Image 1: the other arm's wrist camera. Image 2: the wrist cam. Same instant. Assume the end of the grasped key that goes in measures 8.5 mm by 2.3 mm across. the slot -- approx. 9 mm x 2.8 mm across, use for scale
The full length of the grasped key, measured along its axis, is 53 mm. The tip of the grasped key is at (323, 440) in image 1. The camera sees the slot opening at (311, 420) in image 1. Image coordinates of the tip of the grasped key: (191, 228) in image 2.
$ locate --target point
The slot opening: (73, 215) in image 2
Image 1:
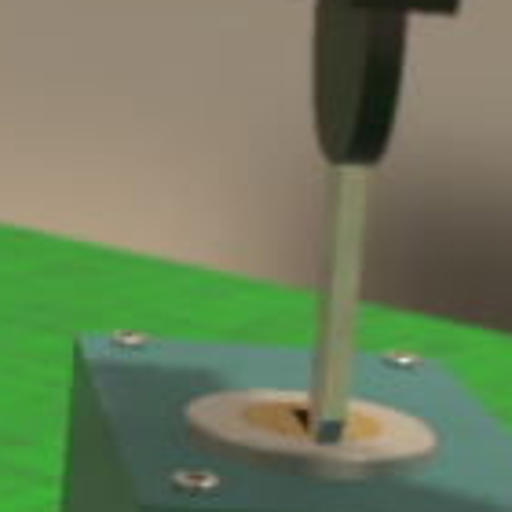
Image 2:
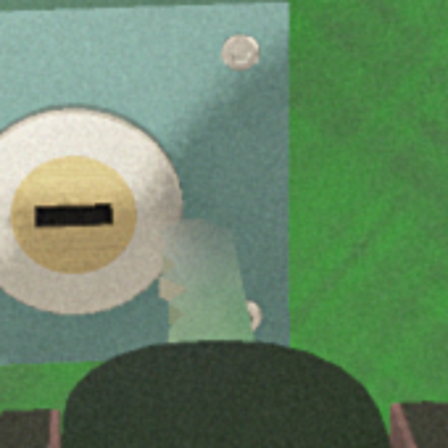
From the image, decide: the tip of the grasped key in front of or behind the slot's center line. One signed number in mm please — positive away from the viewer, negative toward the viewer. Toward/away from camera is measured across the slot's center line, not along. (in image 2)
2
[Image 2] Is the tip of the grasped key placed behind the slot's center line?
Yes
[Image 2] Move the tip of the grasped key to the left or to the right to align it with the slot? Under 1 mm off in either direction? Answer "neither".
Left
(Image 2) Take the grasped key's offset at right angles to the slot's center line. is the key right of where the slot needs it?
yes
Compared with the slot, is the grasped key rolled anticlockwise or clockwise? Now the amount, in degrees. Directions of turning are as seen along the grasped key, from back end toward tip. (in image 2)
Clockwise, 1 degree
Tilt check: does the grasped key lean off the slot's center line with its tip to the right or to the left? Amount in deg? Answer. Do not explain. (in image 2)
0 degrees
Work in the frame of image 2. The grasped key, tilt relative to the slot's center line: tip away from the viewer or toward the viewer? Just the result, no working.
Toward
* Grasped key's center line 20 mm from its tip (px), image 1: (341, 229)
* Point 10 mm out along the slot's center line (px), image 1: (322, 322)
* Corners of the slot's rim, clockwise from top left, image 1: (289, 408), (316, 410), (333, 433), (305, 431)
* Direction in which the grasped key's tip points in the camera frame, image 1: [-0.08, 0.96, 0.27]
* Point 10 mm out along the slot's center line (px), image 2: (71, 254)
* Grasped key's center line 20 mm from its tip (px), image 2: (205, 321)
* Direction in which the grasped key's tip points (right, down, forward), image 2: [-0.02, -0.24, 0.97]
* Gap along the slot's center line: 2 mm
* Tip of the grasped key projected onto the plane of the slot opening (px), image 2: (190, 223)
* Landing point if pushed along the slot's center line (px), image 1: (322, 456)
